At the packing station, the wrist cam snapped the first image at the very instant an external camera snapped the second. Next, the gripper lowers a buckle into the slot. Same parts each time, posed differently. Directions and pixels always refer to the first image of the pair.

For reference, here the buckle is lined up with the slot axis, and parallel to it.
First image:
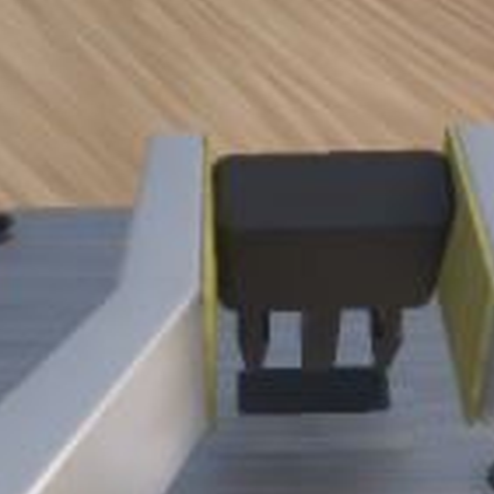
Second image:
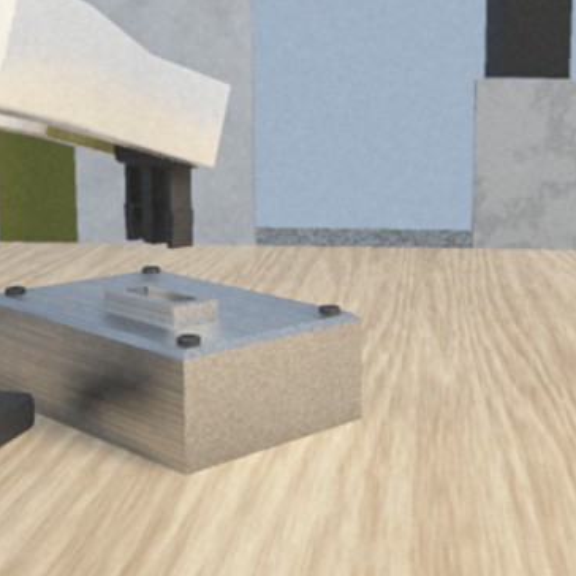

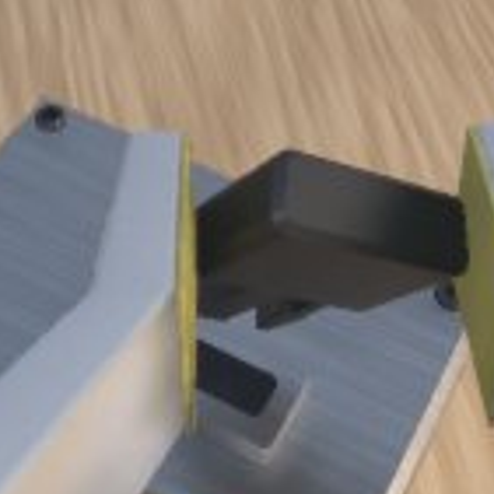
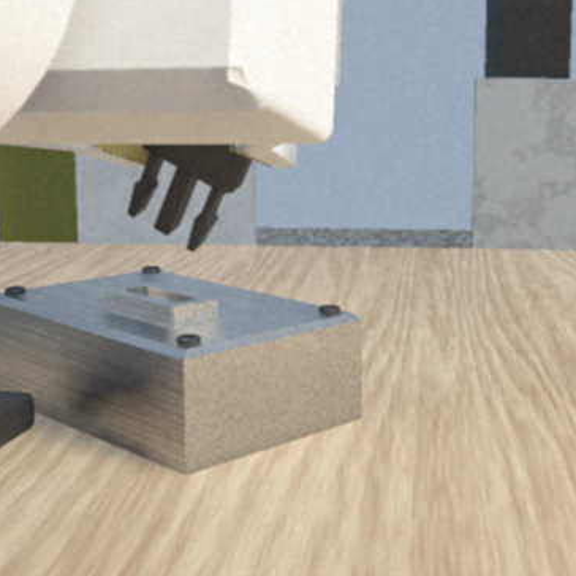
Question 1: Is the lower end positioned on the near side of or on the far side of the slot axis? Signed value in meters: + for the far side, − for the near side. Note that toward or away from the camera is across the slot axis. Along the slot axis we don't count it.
0.002

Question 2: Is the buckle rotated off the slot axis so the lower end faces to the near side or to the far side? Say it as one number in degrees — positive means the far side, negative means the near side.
18

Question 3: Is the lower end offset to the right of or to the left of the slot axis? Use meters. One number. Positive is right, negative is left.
0.001

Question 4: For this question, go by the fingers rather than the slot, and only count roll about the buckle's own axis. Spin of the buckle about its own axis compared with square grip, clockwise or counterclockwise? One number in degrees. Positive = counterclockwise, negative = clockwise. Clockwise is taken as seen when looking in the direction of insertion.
-5

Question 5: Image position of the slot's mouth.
[202, 365]

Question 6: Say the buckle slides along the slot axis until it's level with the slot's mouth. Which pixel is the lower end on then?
[209, 355]

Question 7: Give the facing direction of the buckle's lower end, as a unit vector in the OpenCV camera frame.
[-0.49, 0.31, 0.82]

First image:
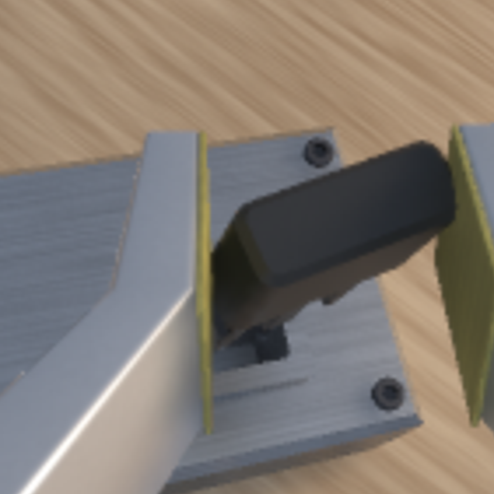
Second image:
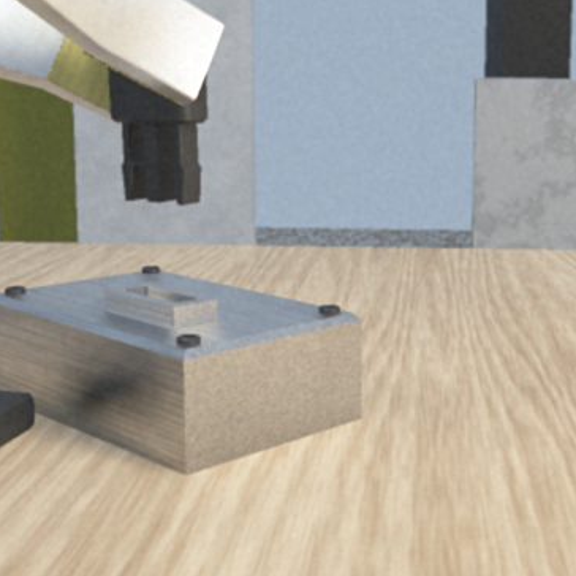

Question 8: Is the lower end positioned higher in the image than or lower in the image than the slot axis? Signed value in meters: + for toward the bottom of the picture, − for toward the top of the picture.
0.000

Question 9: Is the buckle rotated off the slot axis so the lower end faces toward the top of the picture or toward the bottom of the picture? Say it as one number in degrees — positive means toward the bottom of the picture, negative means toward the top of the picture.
-1

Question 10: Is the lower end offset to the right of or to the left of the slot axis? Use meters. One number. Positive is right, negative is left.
0.002

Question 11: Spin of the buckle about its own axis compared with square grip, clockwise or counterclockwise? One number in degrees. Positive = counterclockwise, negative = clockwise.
23

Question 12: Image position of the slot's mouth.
[220, 348]

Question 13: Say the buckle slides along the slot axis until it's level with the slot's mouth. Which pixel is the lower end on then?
[232, 346]

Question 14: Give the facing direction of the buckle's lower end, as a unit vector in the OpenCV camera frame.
[-0.22, 0.36, 0.91]

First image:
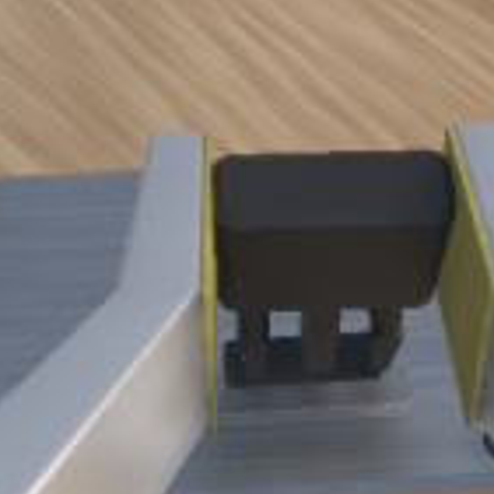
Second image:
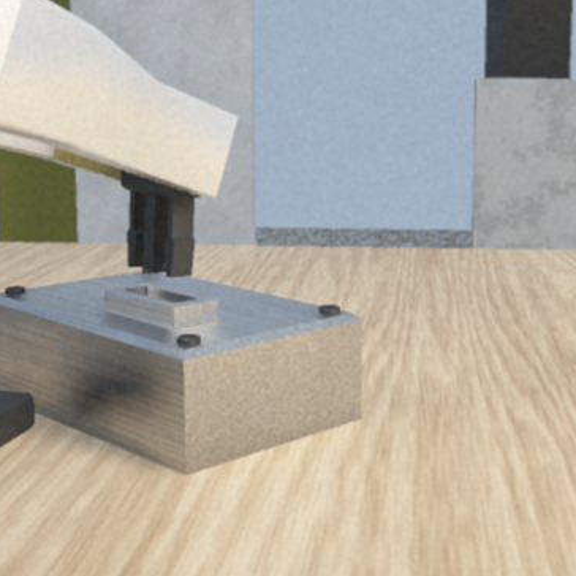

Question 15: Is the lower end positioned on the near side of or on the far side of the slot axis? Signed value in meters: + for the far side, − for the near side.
-0.001

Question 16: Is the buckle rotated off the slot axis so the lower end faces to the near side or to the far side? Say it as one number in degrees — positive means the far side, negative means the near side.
-4

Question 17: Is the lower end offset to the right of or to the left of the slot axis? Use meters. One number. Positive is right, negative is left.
0.002

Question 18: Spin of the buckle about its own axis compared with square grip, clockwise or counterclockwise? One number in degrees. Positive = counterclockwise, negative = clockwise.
0

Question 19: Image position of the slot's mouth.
[301, 359]

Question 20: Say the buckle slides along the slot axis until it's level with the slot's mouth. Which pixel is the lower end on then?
[314, 367]

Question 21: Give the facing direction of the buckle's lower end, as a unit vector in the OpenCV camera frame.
[0.01, 0.57, 0.82]
